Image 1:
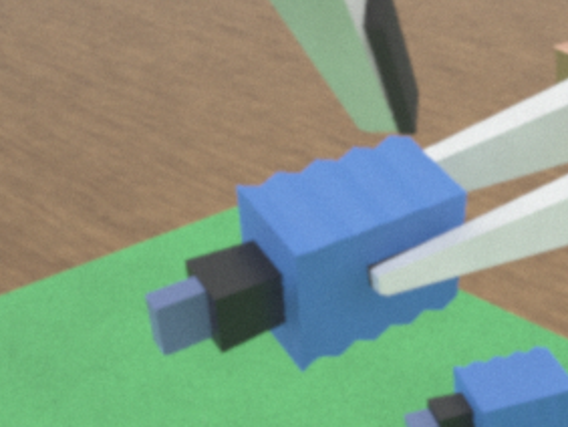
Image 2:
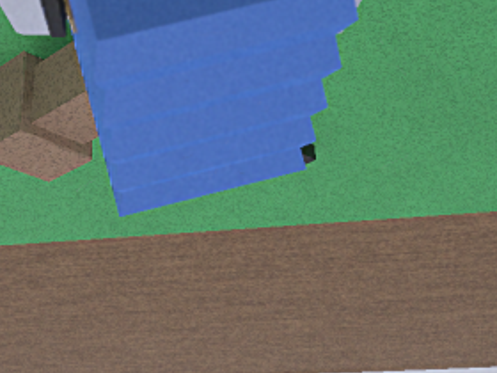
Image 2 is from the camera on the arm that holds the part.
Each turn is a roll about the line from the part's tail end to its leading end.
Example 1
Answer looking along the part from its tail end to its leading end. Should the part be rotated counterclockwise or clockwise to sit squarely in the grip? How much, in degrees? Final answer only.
clockwise, 15 degrees
